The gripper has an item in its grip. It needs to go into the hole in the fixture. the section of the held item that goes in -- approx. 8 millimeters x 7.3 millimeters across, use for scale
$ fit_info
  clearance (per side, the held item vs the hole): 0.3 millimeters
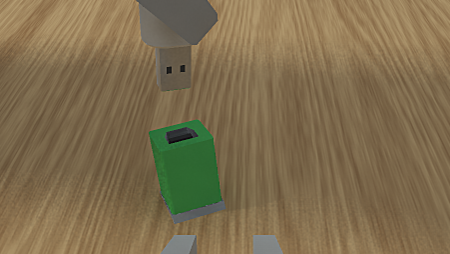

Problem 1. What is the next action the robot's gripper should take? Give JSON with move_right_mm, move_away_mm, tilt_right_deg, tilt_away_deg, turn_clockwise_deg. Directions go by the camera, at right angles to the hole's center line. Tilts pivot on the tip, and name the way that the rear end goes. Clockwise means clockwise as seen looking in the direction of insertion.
{"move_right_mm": -0.3, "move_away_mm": 1.4, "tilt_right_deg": -7, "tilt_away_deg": 6, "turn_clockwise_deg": 0}
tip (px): (172, 84)
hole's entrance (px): (180, 134)
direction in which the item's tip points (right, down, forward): [-0.04, 0.77, 0.64]
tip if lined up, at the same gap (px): (170, 82)
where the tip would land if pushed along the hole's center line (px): (181, 136)
